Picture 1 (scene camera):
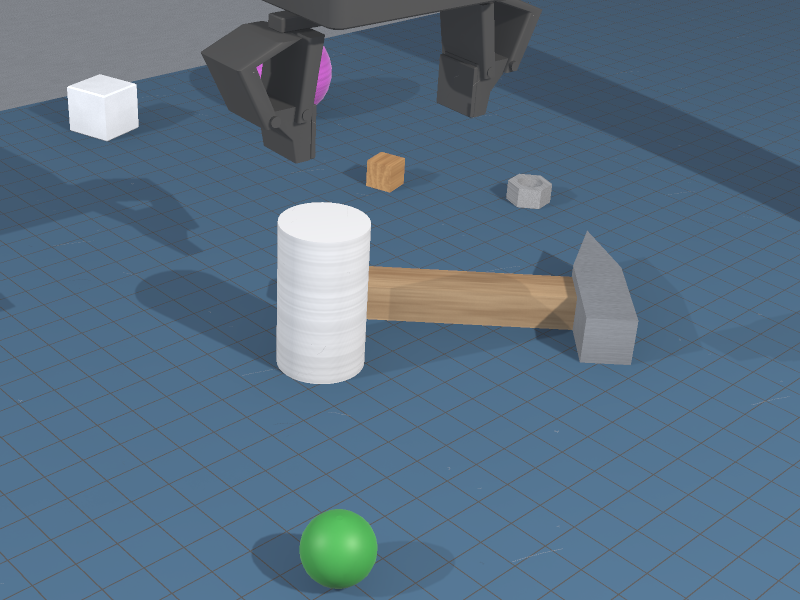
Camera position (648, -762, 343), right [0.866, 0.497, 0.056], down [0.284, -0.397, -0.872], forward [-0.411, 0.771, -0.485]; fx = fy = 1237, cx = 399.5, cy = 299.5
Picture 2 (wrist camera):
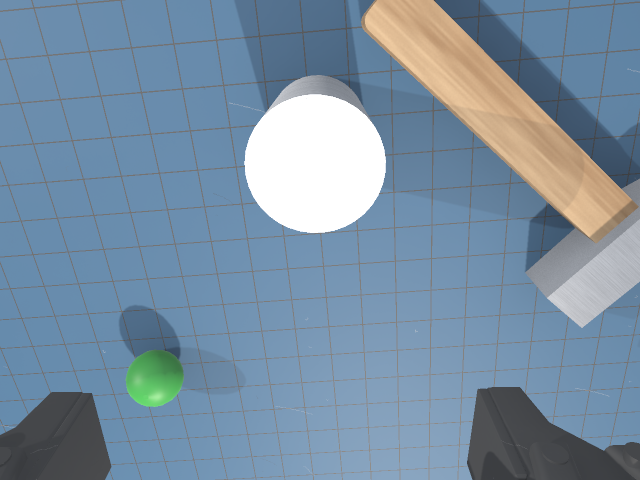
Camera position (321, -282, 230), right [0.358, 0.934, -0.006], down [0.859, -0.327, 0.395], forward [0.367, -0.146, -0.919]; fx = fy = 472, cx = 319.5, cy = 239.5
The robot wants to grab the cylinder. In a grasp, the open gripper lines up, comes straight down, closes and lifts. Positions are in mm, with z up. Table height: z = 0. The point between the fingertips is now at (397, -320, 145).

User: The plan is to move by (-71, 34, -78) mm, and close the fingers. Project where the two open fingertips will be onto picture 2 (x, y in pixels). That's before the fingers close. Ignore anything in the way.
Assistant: (181, 61) and (451, 56)

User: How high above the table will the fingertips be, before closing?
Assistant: 67 mm

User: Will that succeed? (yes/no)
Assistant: no

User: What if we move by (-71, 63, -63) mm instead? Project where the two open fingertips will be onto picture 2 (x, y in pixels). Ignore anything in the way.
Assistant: (259, 26) and (565, 19)

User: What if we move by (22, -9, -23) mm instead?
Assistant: (147, 433) and (437, 430)
